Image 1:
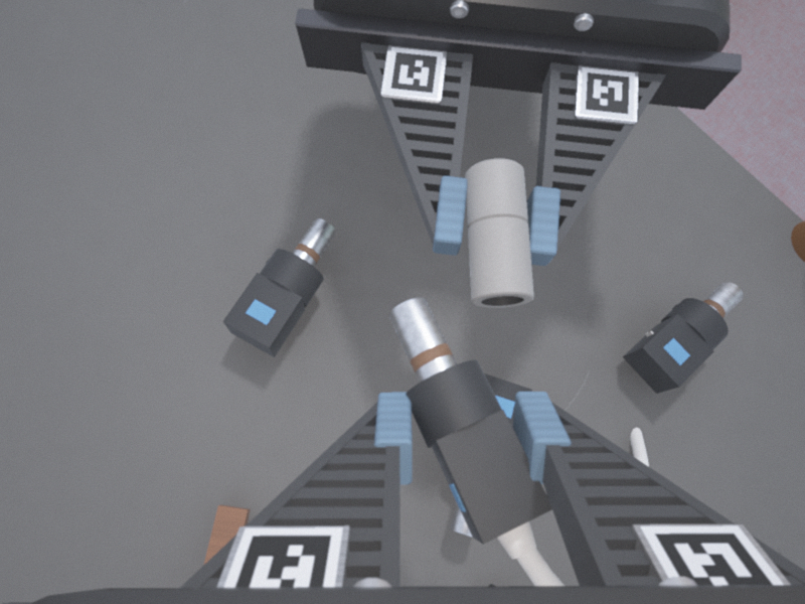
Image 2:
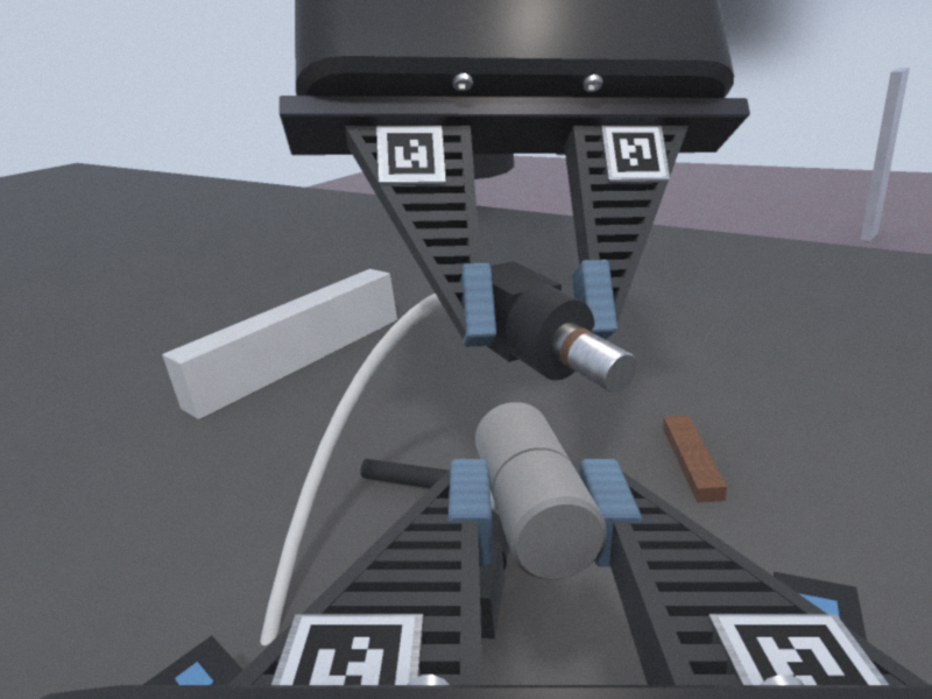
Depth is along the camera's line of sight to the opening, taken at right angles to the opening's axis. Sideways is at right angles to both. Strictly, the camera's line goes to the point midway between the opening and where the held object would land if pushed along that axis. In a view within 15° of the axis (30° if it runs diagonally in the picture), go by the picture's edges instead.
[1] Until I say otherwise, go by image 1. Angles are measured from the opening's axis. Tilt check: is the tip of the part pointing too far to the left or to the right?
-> left
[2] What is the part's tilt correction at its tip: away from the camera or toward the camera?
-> The tip needs 4° toward the camera.
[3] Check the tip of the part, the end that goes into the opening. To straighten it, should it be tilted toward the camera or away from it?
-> Toward the camera
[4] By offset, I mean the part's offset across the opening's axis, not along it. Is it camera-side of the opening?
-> Yes.
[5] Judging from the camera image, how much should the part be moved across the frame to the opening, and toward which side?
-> 24.0 mm toward the right
